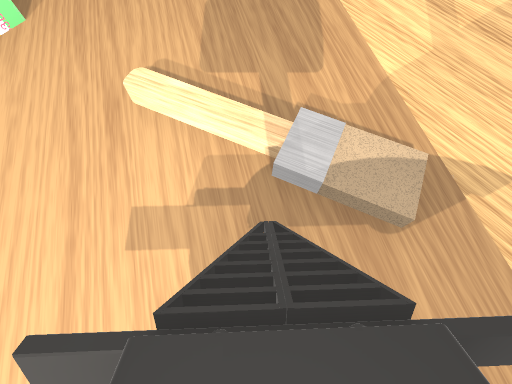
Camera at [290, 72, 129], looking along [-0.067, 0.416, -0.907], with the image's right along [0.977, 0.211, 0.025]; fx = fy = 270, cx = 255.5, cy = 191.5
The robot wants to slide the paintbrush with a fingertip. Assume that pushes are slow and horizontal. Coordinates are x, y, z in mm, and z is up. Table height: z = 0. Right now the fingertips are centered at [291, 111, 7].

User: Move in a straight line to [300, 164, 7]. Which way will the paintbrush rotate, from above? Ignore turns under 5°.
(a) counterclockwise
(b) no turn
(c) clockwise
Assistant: a

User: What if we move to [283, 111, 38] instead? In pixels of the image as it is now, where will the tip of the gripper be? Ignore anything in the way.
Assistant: [253, 196]

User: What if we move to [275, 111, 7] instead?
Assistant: [235, 219]

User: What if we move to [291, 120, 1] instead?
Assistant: [270, 213]
